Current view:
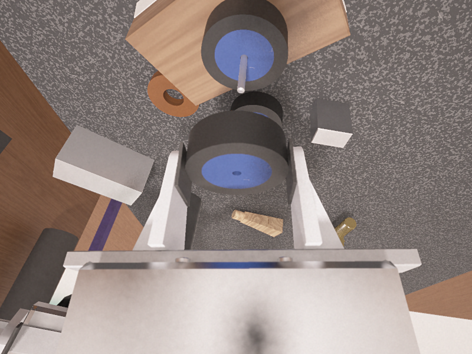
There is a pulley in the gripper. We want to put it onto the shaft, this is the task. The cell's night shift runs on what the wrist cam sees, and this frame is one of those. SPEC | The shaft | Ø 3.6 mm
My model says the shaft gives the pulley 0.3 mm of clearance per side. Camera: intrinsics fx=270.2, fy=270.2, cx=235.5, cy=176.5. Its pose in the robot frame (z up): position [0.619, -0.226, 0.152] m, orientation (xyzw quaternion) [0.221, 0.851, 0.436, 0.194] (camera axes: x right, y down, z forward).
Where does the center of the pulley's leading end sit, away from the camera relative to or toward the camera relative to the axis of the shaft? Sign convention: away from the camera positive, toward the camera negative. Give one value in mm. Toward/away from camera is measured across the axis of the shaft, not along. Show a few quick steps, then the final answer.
Leading end at (237,142), shaft at (240,91)
Gap along the axis ≈ 23.0 mm
Pushed straight on, it lands at (240,106)
Its miss has a component of 14.5 px away from the camera
Scale that way ≈ 1.46 px/mm
Offset = 14.5 / 1.46 = 9.9 mm
So: 9.9
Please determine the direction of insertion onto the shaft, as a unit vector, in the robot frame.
[0.00, -0.10, -0.99]
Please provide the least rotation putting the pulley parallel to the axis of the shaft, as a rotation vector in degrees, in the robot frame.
[2, 4, 0]
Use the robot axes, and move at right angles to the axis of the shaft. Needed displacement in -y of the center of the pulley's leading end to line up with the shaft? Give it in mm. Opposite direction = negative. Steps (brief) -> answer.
Move right ≈ -0.6 mm, along [-0.80, 0.60, -0.06]
Move away from the camera ≈ -9.9 mm, along [0.60, 0.79, -0.08]
y: -0.6 × 0.6 + -9.9 × 0.79 = -8.2 mm
So: 8.2
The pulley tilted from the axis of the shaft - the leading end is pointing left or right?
left
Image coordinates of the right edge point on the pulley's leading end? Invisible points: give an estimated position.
(284,144)
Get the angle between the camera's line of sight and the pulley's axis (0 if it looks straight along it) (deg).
54
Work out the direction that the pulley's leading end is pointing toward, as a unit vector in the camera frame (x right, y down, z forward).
[0.01, -0.88, 0.48]
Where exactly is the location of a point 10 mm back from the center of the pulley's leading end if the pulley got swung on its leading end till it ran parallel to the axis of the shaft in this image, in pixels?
(235,160)
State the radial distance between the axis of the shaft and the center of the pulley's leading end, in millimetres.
9.9
